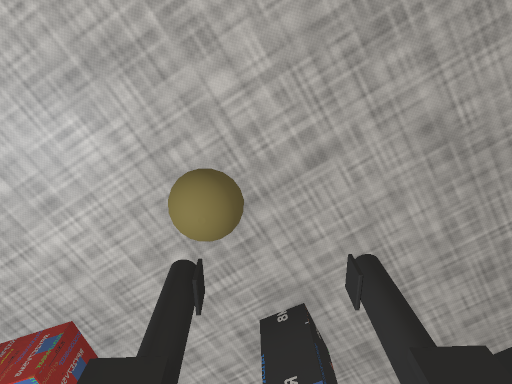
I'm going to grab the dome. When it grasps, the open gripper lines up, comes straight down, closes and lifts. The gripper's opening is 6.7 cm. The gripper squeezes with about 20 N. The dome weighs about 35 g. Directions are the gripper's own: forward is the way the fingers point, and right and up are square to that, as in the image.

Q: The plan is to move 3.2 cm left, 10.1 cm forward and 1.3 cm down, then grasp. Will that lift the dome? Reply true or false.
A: false

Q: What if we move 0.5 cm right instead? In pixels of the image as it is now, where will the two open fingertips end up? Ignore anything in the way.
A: (214, 274) and (356, 270)

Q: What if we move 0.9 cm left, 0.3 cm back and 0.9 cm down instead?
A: (185, 295) and (327, 291)
